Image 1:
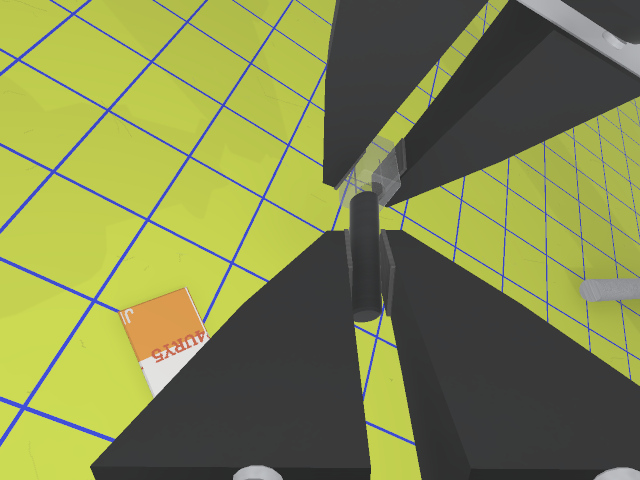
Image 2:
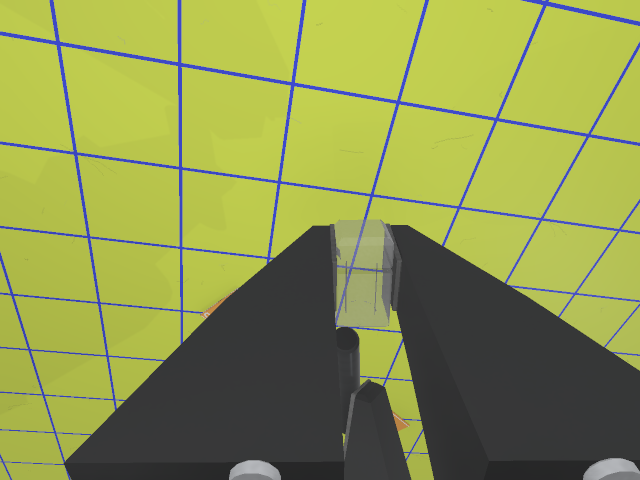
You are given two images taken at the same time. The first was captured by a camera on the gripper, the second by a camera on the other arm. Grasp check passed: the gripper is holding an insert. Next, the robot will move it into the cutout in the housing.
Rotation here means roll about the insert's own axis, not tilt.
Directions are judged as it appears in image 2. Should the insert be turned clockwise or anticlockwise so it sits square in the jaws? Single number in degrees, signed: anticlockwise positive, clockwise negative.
-27.6

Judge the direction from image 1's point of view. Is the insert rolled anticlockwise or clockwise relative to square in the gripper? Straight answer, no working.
Clockwise

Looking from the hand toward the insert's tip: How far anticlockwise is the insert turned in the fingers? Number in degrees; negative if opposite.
-27.6
